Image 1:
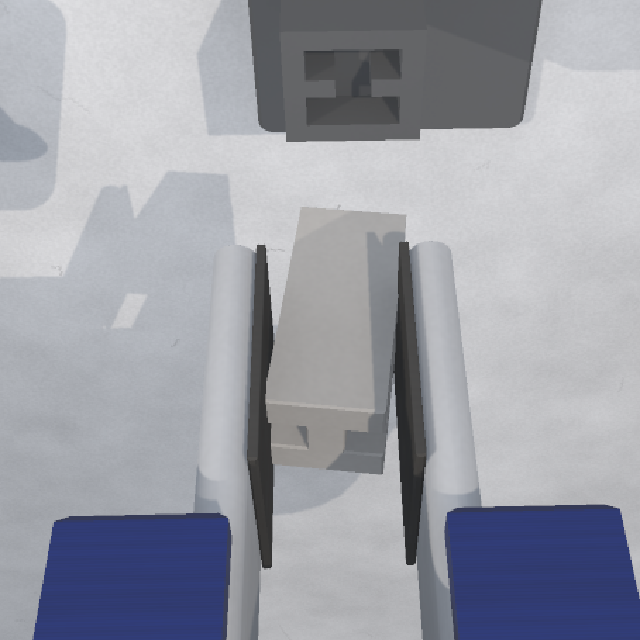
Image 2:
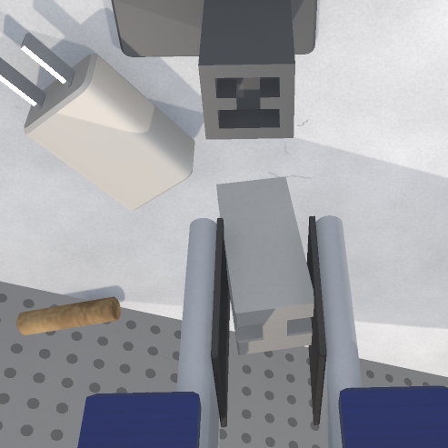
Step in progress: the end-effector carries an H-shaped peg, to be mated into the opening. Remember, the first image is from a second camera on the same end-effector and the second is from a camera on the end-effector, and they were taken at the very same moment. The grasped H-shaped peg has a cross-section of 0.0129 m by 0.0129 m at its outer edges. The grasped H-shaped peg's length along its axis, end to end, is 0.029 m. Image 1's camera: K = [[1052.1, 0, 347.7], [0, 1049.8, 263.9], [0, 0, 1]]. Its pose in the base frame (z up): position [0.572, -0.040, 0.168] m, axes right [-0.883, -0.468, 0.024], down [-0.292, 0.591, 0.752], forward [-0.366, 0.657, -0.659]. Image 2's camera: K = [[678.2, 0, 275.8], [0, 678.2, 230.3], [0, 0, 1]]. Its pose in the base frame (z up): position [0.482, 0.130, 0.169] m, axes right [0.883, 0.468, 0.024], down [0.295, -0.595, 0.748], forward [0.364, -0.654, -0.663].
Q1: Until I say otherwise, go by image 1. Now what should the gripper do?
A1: Tilt the H-shaped peg's back end 8 deg right, pivoting on its leading end. Move the H-shaped peg 1 mm right. Then slide it straight in.

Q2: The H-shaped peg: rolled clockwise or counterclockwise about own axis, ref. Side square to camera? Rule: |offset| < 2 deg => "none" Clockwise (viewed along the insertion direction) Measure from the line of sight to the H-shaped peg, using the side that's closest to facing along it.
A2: Counterclockwise
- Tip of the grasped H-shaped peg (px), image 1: (353, 244)
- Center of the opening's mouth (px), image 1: (353, 88)
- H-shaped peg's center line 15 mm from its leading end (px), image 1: (340, 338)
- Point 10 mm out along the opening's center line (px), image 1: (355, 134)
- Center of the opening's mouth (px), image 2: (248, 103)
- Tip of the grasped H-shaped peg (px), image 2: (252, 203)
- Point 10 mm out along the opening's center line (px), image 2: (248, 133)
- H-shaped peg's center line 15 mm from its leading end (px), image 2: (263, 264)
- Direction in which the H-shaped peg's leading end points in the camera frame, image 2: [-0.16, -0.74, 0.65]
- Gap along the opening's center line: 31 mm
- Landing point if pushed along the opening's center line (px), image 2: (251, 103)
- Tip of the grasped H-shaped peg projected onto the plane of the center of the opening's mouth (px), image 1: (347, 89)
